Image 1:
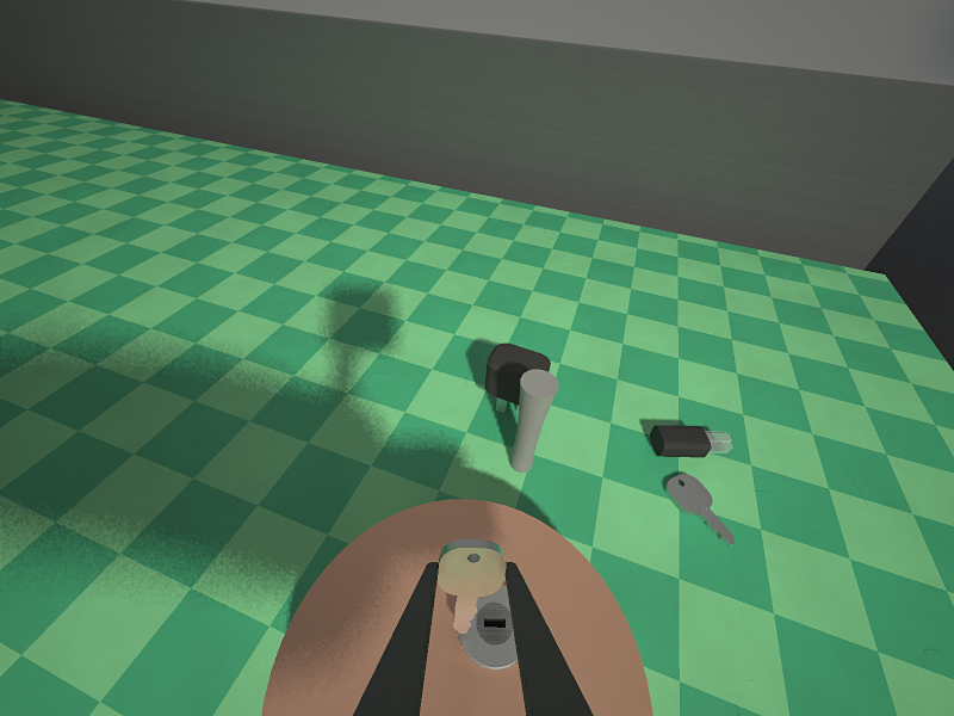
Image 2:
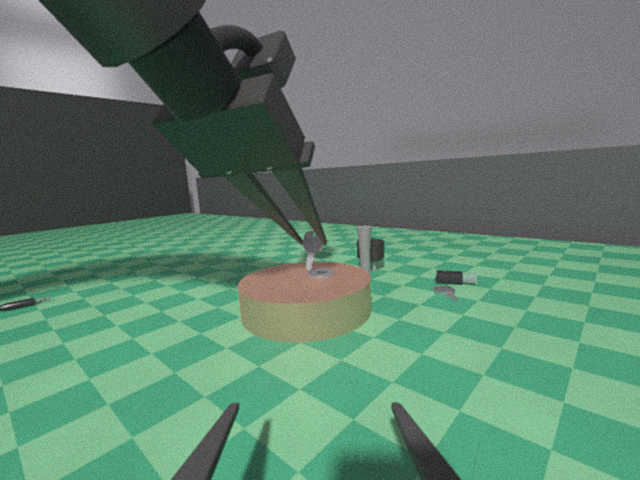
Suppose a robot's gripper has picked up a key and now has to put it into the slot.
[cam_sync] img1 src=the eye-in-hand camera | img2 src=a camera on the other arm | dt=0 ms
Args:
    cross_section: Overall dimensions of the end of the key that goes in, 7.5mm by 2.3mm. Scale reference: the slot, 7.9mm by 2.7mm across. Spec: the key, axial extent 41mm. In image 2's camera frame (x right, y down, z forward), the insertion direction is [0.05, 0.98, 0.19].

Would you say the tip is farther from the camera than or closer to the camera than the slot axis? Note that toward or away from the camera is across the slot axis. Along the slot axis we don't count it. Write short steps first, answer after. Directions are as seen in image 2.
Image 2: tip at [309, 270], slot at [320, 272]
Image 1: tip at [463, 630], slot at [494, 623]
Let g be the gap along the axis, d the offset away from image 2's camera, and s the offset to the right in image 2
s ≈ -11.5 mm
In image 2 it looks 2.3 mm out along the axis: 0.96 g + 0.29 d + 0.01 s = 2.3
In image 1 it looks -9.6 mm across the axis (right is positive): -0.7 d + 0.71 s = -9.6
Solving: g = 1.9 mm, d = 2.1 mm
Answer: Farther
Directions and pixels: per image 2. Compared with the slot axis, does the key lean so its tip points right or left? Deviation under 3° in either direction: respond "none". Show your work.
Tip at [309, 270]
30 mm back along its center line: [313, 241]
If it were straight, that would be at [307, 241]
The difference has a component of 5.8 px right
At about 0.99 px/mm, that's 5.8 / 0.99 = 5.9 mm
Its rear end leans asin(5.9 / 30) = 11° that way, so its tip points left
Answer: Left
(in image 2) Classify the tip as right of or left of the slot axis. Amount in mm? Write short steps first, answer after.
Tip at [309, 270], slot at [320, 272]
Gap along the axis ≈ 1.9 mm
Pushed straight in, it lands at [309, 272]
Its miss has a component of 11.4 px left
Scale that way ≈ 0.99 px/mm
Offset = 11.4 / 0.99 = 11.5 mm
Answer: Left, 11.5 mm
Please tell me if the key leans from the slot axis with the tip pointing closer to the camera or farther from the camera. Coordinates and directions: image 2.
Closer
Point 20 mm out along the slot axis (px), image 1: [499, 605]
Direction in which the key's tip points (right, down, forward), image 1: [-0.10, 0.92, 0.38]
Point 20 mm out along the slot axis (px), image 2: [319, 252]
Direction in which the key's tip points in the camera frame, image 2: [-0.14, 0.98, -0.12]
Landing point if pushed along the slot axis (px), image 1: [463, 631]
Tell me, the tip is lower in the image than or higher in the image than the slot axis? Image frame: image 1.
Lower
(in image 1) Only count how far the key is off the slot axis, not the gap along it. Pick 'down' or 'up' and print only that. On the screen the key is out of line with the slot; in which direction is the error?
down
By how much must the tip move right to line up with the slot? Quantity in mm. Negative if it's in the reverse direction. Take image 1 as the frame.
11.4
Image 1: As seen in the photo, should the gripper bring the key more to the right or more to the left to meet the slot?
It should bring it more to the right.
